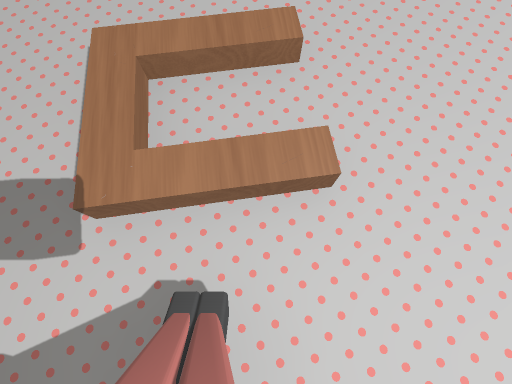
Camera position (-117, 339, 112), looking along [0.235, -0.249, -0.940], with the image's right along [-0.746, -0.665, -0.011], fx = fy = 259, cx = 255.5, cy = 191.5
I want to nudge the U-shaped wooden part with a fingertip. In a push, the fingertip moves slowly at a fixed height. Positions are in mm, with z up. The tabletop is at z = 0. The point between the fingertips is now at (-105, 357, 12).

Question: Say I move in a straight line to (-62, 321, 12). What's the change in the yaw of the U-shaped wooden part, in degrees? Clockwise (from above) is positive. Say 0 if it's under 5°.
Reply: 0

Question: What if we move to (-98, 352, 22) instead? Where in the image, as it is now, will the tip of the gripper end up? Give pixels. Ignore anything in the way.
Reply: (191, 277)

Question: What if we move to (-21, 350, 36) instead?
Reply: (35, 117)

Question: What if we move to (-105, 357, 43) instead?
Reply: (175, 310)
